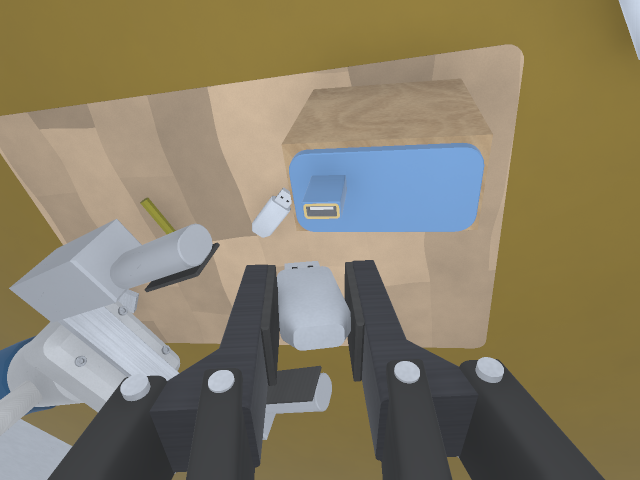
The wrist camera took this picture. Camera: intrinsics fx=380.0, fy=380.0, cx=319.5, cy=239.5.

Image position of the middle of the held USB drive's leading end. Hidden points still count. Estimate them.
(301, 267)
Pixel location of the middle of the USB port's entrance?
(321, 211)
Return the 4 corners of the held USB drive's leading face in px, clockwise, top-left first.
(284, 263), (318, 260), (318, 272), (285, 275)
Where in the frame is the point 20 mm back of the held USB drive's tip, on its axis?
(307, 289)
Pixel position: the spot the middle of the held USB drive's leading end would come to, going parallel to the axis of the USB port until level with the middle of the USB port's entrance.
(315, 221)
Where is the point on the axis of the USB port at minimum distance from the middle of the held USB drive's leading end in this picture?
(308, 257)
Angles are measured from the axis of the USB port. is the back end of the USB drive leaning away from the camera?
no
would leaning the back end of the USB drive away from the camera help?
yes
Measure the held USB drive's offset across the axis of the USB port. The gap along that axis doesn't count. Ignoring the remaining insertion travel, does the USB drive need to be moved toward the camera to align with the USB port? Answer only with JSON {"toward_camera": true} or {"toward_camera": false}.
{"toward_camera": true}
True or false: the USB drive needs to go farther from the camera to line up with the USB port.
False
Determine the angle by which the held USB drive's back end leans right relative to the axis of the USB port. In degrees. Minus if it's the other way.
+10.1
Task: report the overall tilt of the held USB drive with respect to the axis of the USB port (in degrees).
26.9
